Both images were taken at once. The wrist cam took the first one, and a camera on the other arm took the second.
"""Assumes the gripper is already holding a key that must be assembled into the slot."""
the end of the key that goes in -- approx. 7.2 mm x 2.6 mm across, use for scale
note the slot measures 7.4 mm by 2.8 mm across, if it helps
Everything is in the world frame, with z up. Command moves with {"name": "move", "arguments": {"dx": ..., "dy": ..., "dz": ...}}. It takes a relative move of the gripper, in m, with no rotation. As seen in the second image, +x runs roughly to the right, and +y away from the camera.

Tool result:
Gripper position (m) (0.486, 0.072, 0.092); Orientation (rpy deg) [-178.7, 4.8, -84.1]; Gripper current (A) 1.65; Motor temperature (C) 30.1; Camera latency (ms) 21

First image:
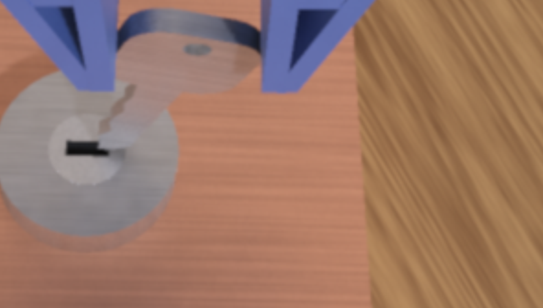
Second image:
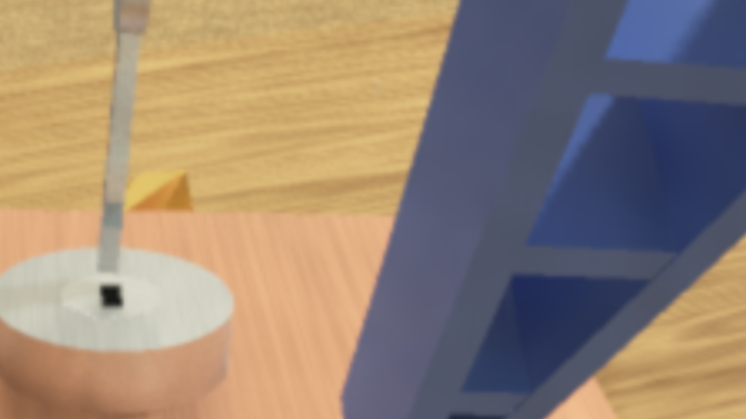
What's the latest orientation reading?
[-178.7, 4.8, -84.1]
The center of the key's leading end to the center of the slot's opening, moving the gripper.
{"name": "move", "arguments": {"dx": 0.001, "dy": -0.003, "dz": -0.002}}
